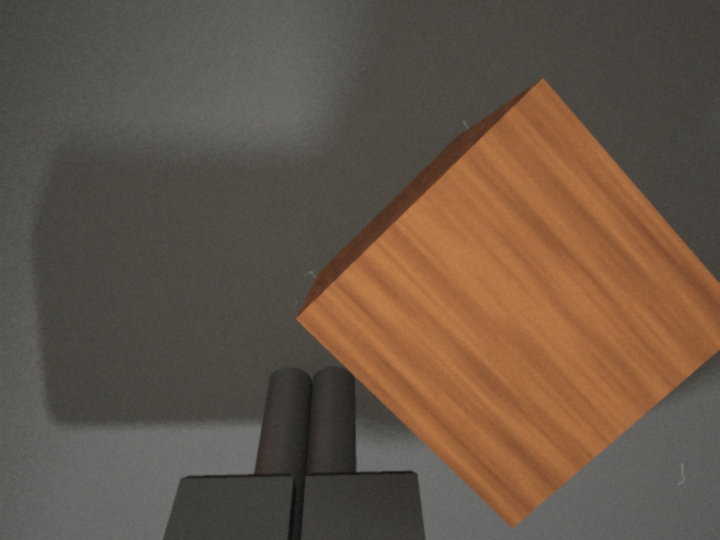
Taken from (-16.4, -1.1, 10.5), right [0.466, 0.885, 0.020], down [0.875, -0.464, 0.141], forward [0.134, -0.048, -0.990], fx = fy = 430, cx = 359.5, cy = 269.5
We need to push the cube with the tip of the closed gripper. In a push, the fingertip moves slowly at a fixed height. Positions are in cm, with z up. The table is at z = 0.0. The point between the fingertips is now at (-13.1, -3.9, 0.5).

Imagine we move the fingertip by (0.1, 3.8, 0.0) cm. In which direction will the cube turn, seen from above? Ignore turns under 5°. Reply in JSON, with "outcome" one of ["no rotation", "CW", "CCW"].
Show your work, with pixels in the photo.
The push goes from (312, 383) to (453, 317).
In the photo, it goes mostly right.
The center of mass is at (478, 289). Projected to the push's height, it's at (456, 275).
The push's line passes below the center of mass.
Pushing right, below the center of mass, turns it counterclockwise.
Answer: {"outcome": "CCW"}
